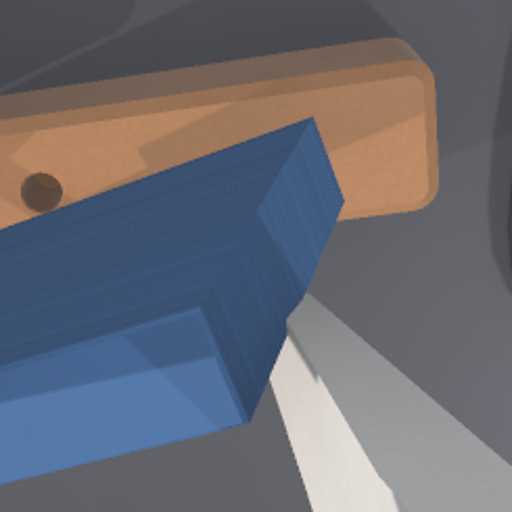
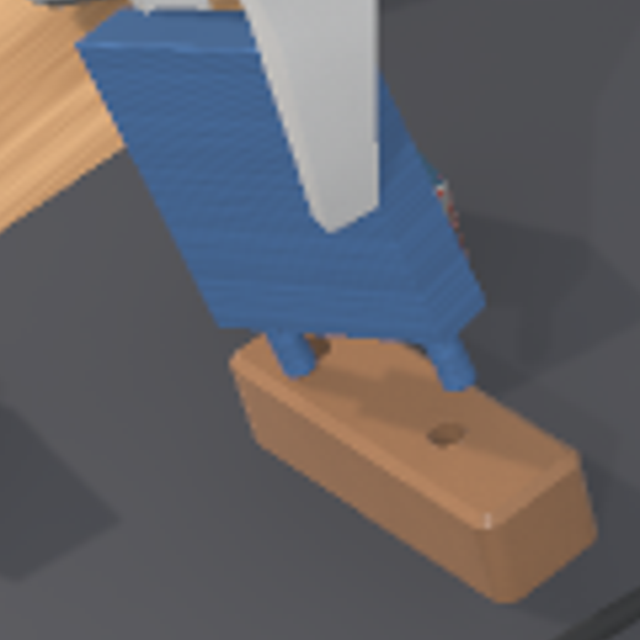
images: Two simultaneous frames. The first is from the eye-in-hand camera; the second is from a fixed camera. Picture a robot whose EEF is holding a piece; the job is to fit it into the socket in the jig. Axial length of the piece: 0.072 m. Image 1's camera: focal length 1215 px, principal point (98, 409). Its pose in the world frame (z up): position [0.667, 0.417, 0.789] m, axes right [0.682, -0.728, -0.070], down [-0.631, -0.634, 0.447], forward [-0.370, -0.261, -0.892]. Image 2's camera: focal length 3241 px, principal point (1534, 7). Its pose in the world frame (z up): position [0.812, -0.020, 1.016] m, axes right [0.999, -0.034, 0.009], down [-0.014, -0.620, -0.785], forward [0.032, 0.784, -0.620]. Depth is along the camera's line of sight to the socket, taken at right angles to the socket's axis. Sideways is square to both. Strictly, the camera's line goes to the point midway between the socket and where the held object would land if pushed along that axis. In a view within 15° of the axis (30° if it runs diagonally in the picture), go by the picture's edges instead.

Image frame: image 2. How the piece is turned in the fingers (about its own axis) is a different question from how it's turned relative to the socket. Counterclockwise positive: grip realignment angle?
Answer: -25°
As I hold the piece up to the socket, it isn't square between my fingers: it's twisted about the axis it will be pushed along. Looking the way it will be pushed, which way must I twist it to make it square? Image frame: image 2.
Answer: Clockwise
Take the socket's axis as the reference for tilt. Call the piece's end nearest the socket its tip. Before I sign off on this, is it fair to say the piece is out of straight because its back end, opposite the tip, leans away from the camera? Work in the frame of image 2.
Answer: Yes
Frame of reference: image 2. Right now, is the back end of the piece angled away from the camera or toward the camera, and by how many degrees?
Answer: Away from the camera, 12 degrees
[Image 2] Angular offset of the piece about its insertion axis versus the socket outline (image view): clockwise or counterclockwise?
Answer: counterclockwise
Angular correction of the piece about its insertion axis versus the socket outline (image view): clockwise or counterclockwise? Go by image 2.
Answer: clockwise
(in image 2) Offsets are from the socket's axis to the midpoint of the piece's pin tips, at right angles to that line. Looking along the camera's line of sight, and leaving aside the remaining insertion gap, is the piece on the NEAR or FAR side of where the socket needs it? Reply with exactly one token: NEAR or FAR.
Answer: NEAR
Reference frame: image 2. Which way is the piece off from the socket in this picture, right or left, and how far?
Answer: Right, 0.9 mm
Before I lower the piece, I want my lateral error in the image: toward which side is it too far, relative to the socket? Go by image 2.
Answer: The right.
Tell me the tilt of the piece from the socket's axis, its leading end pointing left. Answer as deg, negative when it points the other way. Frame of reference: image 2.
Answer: -7
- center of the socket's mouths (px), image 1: (160, 176)
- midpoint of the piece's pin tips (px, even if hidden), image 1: (178, 186)
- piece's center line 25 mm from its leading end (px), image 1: (128, 250)
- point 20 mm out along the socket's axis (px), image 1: (156, 218)
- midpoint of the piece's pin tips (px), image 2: (381, 376)
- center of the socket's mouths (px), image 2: (379, 389)
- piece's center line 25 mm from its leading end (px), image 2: (324, 260)
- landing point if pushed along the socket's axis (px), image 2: (387, 397)
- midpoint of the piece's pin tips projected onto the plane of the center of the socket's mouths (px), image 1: (179, 177)
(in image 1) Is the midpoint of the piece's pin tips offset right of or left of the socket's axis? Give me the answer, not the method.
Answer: right
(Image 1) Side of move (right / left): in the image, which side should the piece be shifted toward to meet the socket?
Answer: Left
